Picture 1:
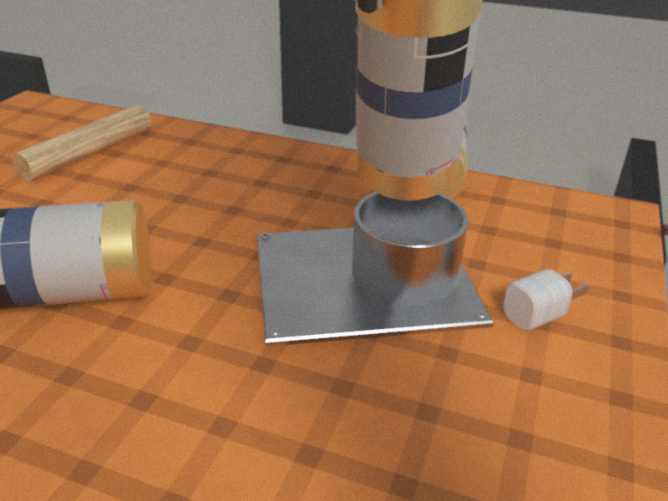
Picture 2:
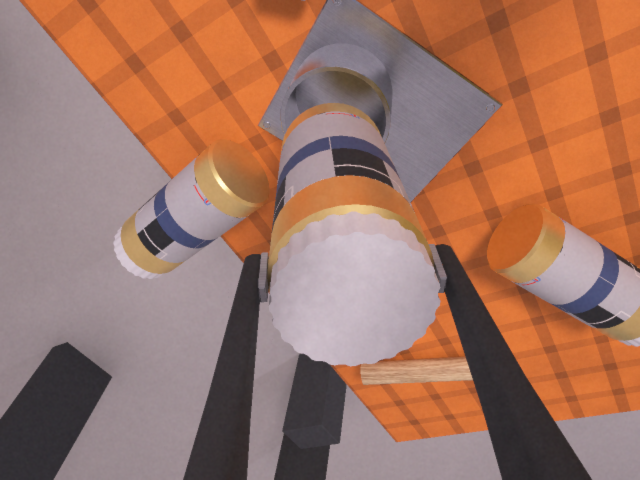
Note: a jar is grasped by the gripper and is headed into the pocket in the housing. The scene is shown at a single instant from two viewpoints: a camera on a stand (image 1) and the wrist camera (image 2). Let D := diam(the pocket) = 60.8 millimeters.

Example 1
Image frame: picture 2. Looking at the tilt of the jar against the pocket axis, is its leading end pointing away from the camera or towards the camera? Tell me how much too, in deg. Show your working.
If it were straight, the jar would be seen about 30° from end-on
It's seen about 21° from end-on
Its rear end leans 30 - 21 = 9° towards the camera, so its leading end points away from the camera
So: 9 degrees away
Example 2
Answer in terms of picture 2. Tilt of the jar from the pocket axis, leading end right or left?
left
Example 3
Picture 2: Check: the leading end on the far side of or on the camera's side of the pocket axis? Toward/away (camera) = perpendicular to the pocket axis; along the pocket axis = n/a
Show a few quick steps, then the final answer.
Picture 2: leading end at (332, 152), pocket at (334, 122)
Picture 1: leading end at (406, 168), pocket at (410, 214)
Let g be the gap along the axis, d the offset away from picture 2's camera, and s the offset to the right in picture 2
s ≈ 3.2 mm
In picture 2 it looks 16.1 mm out along the axis: 0.44 g + 0.9 d - 0.01 s = 16.1
In picture 1 it looks 25.4 mm out along the axis: 0.86 g + 0.42 d - 0.29 s = 25.4
Solving: g = 28.7 mm, d = 3.9 mm
So: far side
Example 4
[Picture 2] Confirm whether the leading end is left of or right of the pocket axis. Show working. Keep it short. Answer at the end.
Leading end at (332, 152), pocket at (334, 122)
Gap along the axis ≈ 28.7 mm
Pushed straight in, it lands at (338, 129)
Its miss has a component of 5.3 px right
Scale that way ≈ 1.67 px/mm
Offset = 5.3 / 1.67 = 3.2 mm
So: right
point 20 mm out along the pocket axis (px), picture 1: (414, 184)
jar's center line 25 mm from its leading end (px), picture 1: (409, 132)
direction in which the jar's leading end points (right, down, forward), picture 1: [0.03, 0.68, 0.73]
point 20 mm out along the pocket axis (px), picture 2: (330, 137)
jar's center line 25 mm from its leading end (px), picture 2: (334, 170)
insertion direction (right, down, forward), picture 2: [0.15, -0.63, 0.76]
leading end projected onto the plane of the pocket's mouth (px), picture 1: (402, 212)
